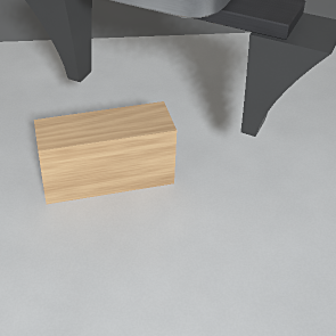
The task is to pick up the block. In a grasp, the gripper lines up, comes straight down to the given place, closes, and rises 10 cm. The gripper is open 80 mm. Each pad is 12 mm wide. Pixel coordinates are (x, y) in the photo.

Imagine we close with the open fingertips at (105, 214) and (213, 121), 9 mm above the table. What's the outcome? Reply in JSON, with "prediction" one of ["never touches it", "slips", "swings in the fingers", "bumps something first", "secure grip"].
{"prediction": "slips"}
